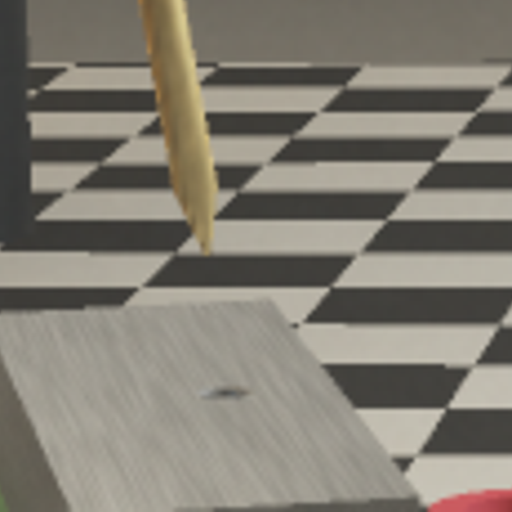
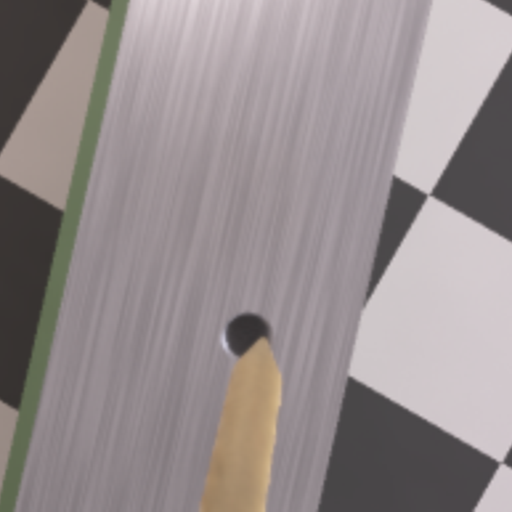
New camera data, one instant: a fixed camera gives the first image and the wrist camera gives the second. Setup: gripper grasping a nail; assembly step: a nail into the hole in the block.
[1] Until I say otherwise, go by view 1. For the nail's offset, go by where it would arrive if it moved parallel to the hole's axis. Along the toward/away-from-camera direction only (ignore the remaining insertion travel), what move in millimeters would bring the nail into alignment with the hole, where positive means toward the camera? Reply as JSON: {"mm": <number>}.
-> {"mm": 6.5}

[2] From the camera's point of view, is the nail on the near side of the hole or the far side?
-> The far side.

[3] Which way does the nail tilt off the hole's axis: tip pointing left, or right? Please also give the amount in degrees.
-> right, 9°

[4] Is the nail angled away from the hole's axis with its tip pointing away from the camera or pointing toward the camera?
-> away

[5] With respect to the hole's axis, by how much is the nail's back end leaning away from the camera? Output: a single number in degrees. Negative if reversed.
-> -5
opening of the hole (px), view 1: (225, 392)
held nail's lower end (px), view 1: (207, 254)
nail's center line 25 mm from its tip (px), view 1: (167, 38)
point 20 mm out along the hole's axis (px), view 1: (220, 212)
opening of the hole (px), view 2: (247, 338)
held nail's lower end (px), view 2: (263, 340)
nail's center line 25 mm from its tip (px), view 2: (233, 503)
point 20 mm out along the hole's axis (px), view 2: (260, 436)
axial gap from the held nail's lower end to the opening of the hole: 14.2 mm
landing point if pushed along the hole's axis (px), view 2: (254, 282)
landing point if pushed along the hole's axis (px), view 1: (211, 381)
